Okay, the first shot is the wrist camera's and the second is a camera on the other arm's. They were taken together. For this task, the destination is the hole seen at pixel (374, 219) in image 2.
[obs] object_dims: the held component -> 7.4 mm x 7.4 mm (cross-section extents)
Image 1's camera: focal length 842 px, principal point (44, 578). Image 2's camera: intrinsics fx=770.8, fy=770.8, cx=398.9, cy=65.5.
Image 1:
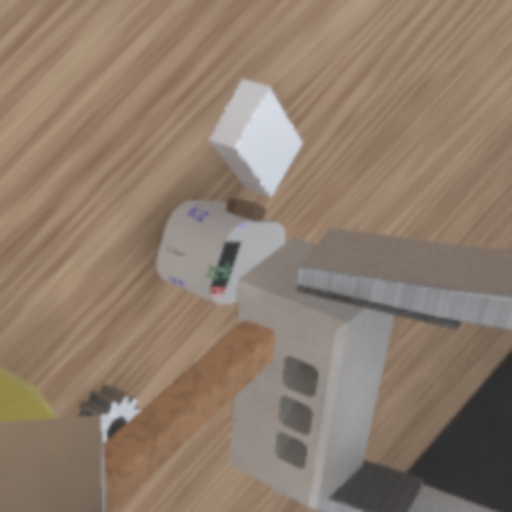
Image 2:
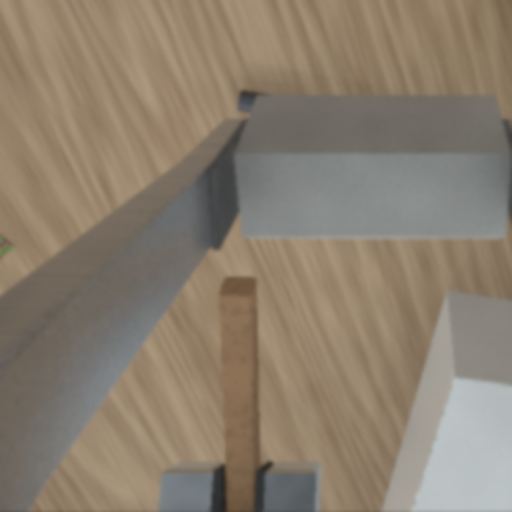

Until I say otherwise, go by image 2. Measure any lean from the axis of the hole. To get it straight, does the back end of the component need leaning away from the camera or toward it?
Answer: Away from the camera
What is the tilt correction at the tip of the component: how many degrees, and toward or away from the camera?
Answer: 4° toward the camera
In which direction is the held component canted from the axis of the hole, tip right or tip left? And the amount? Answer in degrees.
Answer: 3° right
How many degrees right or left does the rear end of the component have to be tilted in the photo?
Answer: 3° right.
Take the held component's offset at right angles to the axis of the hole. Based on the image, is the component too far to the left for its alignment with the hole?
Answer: Yes
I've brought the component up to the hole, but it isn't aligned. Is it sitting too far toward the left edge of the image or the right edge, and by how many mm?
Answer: The left edge, 29.9 mm
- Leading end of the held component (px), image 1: (256, 341)
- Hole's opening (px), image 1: (295, 415)
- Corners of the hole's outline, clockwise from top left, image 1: (280, 393), (313, 408), (309, 437), (277, 422)
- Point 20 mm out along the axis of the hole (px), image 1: (238, 466)
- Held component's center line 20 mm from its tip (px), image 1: (193, 399)
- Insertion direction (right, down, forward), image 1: [0.71, -0.61, 0.35]
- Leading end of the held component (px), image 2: (238, 286)
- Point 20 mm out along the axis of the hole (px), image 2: (375, 296)
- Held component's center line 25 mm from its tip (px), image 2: (240, 379)
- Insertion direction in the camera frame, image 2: [0.00, -0.92, -0.39]
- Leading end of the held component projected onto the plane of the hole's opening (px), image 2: (231, 220)
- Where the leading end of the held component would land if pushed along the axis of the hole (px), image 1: (311, 296)
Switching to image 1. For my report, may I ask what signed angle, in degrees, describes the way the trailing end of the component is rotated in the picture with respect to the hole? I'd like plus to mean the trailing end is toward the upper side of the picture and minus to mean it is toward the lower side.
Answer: -3°
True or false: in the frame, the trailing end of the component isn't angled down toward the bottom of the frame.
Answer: False
